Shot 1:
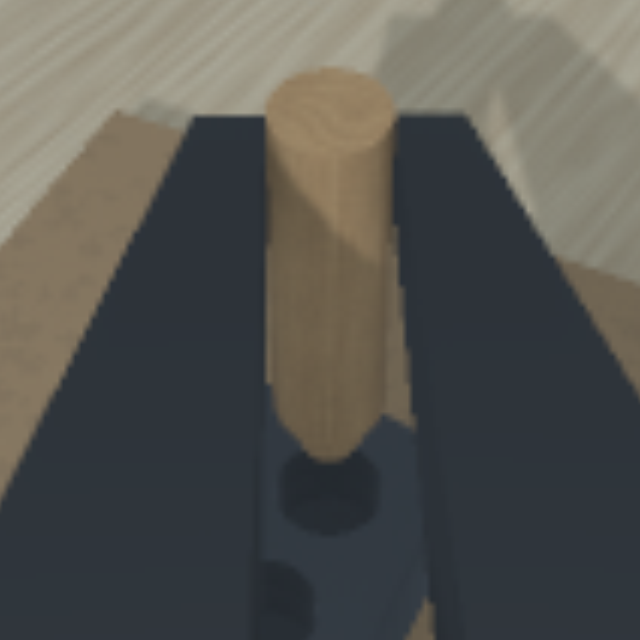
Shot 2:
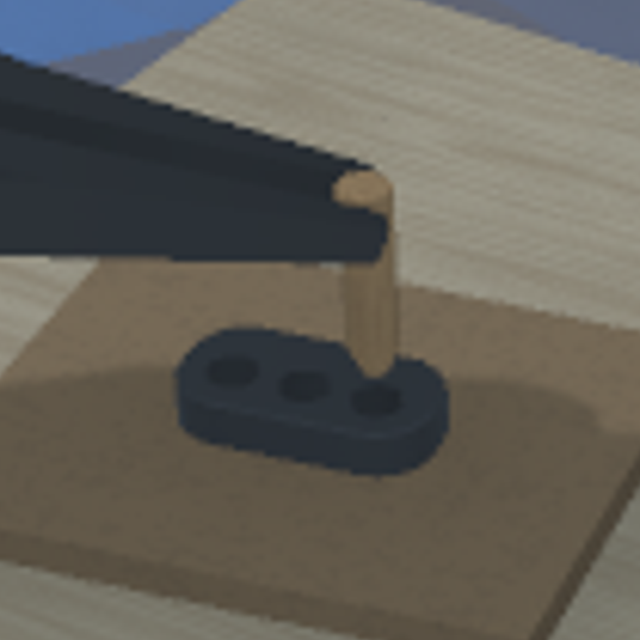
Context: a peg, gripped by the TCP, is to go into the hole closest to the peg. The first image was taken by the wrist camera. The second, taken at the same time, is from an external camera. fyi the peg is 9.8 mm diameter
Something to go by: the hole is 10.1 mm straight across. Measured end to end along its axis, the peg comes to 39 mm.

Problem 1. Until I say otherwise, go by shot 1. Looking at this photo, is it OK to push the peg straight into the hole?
Yes. It's lined up and straight, so slide it straight in.
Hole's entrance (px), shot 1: (329, 488)
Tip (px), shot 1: (329, 439)
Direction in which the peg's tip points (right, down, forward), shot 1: [-0.01, 0.76, 0.65]
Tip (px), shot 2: (375, 369)
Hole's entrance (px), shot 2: (376, 401)
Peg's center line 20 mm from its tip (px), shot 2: (369, 277)
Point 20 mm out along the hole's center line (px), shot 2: (371, 310)
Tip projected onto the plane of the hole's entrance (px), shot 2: (376, 400)
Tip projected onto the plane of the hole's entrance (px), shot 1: (329, 488)
